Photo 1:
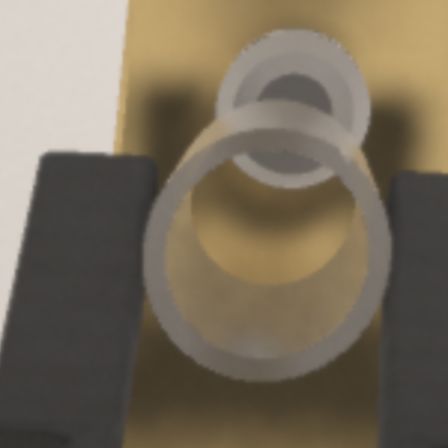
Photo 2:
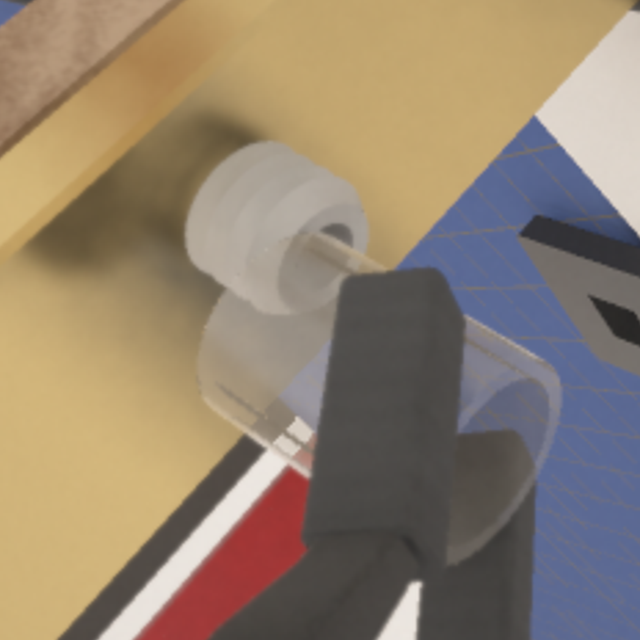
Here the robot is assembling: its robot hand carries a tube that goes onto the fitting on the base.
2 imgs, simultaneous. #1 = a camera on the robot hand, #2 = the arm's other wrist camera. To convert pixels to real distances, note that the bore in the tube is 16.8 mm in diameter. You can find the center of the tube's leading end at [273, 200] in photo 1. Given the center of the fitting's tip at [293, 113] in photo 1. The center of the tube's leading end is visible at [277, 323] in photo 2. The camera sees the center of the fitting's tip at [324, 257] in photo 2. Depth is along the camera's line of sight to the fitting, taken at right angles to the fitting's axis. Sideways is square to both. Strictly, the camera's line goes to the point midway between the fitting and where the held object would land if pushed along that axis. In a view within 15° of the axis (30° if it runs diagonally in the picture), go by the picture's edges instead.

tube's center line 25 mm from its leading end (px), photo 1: [269, 244]
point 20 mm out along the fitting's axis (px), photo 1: [293, 137]
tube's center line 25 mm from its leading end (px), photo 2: [458, 440]
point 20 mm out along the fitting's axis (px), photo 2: [460, 344]
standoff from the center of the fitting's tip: 2.4 mm
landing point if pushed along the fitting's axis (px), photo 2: [262, 312]
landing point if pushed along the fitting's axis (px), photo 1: [274, 196]

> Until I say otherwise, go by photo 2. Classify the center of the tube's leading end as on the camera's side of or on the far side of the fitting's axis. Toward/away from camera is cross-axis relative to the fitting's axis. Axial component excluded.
camera's side

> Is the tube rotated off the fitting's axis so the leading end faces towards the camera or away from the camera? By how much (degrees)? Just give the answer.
0°

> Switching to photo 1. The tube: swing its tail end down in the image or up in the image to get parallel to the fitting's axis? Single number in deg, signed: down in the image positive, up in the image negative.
1
